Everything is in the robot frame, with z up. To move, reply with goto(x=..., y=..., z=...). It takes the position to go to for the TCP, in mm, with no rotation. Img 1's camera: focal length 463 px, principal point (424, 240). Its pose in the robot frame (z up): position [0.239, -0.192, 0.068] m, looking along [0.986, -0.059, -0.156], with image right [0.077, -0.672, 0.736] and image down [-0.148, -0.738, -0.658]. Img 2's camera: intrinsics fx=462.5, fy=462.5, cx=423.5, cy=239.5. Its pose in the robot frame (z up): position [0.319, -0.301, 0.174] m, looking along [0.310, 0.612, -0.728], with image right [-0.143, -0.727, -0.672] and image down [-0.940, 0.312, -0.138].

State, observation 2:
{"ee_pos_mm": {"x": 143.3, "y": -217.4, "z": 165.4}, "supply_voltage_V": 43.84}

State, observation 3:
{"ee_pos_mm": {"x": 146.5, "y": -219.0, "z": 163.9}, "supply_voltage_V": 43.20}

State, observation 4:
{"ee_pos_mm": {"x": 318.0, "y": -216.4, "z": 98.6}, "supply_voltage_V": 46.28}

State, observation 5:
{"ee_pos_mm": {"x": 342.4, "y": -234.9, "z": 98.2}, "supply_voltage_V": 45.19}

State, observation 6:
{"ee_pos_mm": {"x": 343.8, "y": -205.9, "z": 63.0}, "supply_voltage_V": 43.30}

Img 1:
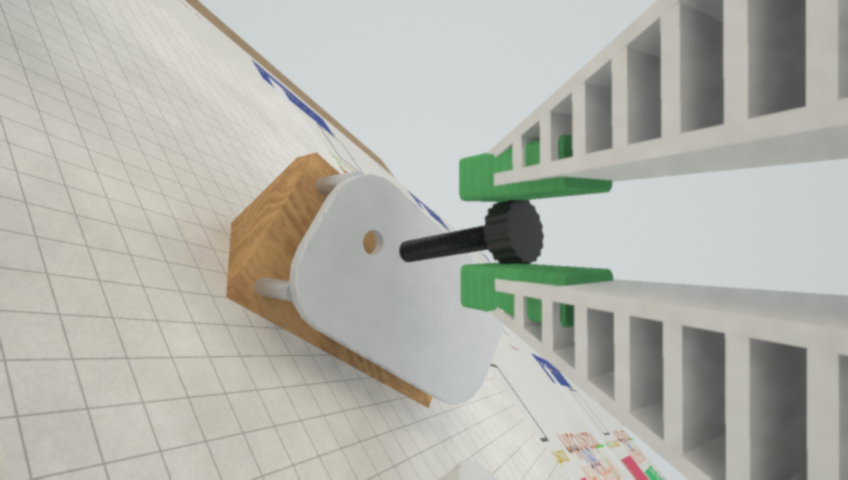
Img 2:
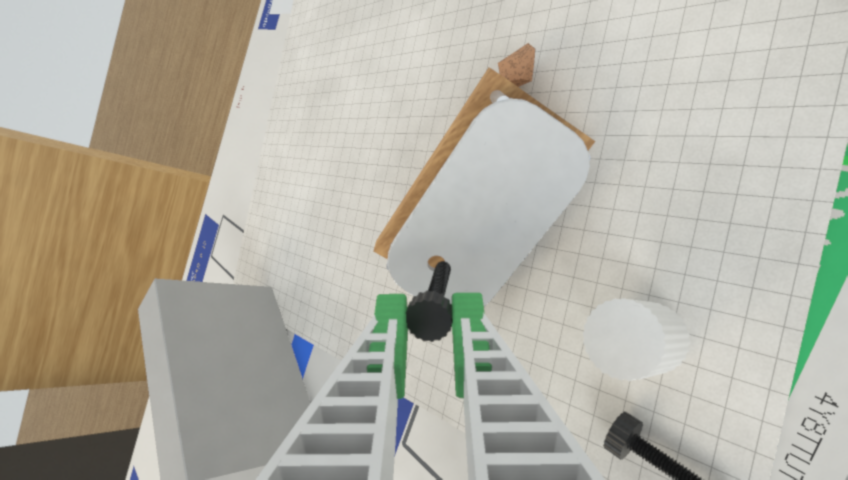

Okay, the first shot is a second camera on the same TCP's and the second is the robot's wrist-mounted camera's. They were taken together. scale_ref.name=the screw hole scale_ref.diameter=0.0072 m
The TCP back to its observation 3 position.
goto(x=146.5, y=-219.0, z=163.9)
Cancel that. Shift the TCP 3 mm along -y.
goto(x=343.8, y=-208.9, z=63.0)
